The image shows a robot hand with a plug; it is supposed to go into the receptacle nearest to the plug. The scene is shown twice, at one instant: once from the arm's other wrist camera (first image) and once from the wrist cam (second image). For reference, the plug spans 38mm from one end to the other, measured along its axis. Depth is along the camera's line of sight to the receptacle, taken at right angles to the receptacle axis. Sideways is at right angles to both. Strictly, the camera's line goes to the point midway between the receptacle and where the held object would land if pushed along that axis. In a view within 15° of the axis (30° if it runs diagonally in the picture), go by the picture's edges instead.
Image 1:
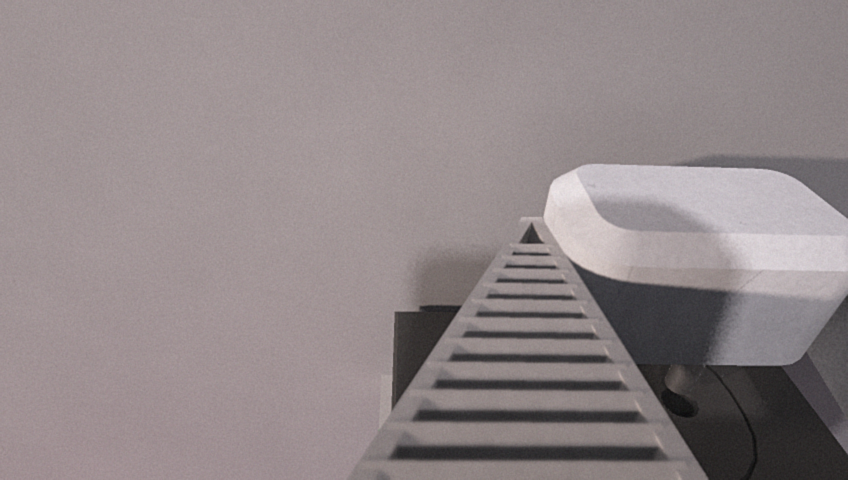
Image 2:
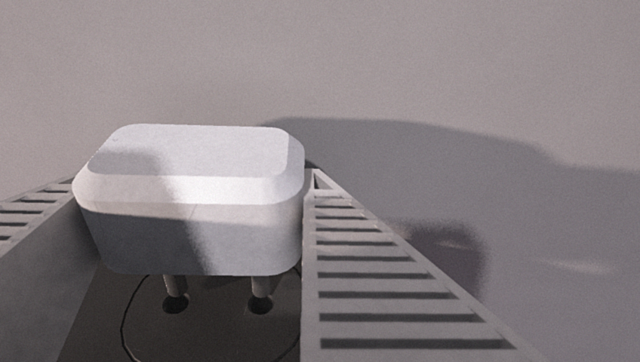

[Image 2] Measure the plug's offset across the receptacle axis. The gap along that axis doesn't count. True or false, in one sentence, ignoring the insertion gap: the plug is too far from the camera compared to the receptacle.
True, it is too far from the camera.

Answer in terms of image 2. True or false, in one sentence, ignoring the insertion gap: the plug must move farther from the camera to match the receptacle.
False, it must not move farther from the camera.

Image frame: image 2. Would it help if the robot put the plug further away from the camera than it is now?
No

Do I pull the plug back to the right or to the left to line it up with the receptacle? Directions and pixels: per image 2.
left
